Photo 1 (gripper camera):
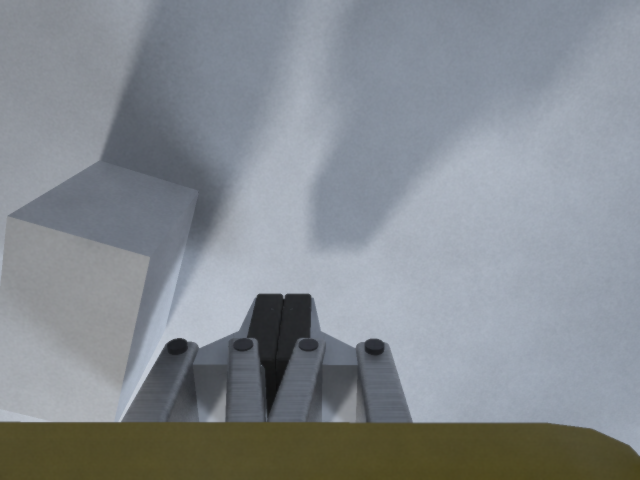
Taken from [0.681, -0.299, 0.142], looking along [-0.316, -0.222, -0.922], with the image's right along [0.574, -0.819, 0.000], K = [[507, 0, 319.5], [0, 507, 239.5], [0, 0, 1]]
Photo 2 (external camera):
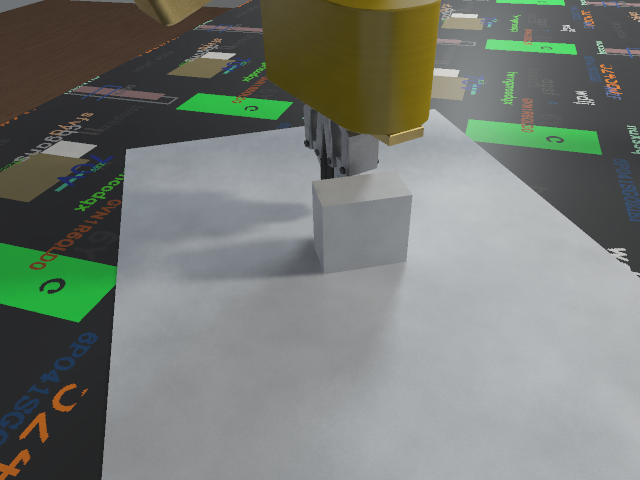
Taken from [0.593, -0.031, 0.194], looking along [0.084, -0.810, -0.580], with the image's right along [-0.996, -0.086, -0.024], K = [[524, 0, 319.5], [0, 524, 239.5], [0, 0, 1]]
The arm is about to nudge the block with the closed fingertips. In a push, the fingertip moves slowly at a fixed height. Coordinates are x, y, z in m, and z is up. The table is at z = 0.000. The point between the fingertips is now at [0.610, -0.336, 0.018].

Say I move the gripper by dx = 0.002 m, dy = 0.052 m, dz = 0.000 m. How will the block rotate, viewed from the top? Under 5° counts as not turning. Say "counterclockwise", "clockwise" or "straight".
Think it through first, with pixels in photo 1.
The push goes from [285, 326] to [123, 221].
In photo 1, it goes mostly left.
The center of mass is at [104, 287]. Projected to the push's height, it's at [112, 277].
The push's line passes above the center of mass.
Pushing left, above the center of mass, turns it counterclockwise.
Answer: counterclockwise

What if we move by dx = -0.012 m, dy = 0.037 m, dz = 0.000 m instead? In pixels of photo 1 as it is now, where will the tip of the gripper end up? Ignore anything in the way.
[150, 291]

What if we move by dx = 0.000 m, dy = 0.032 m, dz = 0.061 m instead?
[100, 432]

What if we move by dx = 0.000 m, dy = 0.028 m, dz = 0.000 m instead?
[199, 275]

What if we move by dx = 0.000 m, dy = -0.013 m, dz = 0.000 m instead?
[321, 347]

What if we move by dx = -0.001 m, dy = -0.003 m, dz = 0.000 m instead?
[290, 334]

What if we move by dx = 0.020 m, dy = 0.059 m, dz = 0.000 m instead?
[131, 153]
